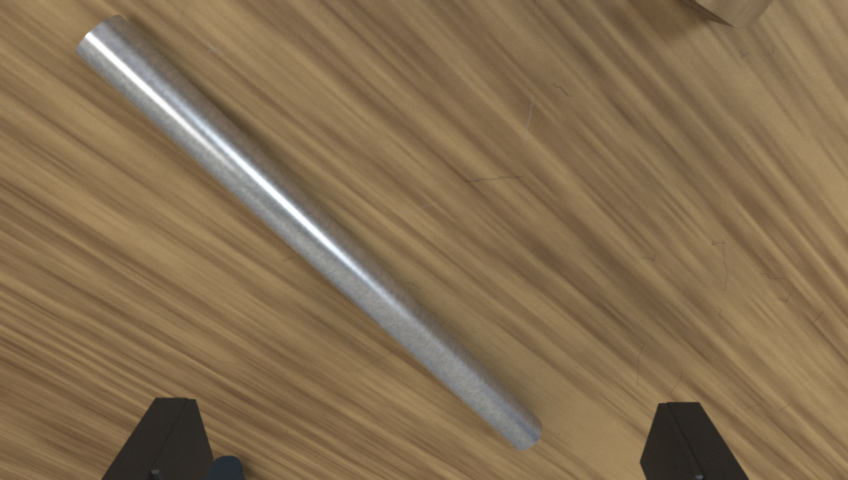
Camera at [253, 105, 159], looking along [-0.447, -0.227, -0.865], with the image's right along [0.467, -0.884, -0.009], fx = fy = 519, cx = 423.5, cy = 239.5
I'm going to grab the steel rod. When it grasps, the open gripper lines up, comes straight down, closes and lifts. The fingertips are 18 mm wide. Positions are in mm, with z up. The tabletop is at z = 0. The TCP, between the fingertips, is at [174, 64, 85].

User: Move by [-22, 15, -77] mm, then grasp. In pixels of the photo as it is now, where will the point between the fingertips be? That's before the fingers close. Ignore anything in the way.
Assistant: [359, 274]

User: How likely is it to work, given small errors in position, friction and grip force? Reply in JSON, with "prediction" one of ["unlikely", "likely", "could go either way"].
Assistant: {"prediction": "could go either way"}

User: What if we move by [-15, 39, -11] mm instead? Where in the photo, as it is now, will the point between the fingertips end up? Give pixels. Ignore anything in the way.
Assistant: [242, 375]

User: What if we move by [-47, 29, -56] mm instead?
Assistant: [283, 349]

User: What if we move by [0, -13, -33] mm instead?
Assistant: [468, 347]

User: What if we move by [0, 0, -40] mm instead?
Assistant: [427, 311]

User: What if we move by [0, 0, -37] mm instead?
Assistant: [428, 319]

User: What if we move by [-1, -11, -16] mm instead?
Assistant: [465, 395]

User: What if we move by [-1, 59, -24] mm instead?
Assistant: [193, 261]
